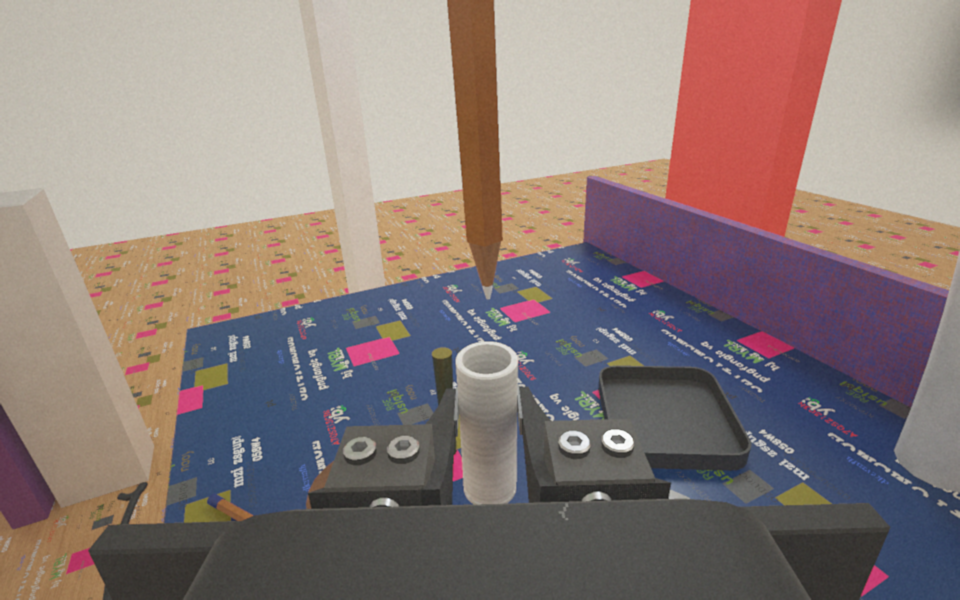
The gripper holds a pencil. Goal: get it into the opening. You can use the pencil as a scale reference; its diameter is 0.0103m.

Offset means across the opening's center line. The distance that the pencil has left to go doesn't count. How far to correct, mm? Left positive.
0.8 mm

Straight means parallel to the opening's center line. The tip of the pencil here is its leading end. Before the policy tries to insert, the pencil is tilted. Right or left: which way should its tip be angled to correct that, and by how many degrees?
Left, 2 degrees

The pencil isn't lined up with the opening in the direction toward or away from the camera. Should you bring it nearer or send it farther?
Nearer

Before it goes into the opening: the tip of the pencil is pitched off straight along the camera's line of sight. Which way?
Away from the lens

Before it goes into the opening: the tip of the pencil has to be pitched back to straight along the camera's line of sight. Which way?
Toward the lens

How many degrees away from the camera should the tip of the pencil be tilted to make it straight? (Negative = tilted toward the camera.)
-6°
